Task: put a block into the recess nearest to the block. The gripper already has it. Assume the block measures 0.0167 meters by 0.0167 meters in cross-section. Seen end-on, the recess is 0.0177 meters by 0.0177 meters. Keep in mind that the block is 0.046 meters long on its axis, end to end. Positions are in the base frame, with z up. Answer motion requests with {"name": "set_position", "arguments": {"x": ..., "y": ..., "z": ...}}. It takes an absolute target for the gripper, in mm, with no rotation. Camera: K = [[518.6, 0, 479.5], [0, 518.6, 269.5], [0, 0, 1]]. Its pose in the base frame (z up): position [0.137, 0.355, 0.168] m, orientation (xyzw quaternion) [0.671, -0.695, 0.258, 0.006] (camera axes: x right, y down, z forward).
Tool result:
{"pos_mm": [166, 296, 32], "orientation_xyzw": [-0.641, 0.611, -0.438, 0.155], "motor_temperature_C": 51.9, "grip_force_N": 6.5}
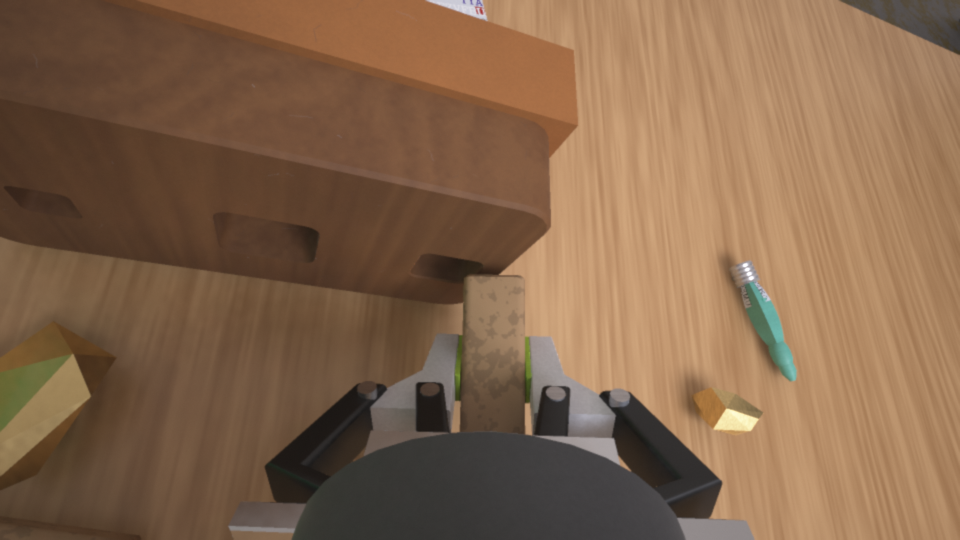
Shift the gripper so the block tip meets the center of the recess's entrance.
{"name": "set_position", "arguments": {"x": 171, "y": 309, "z": 26}}
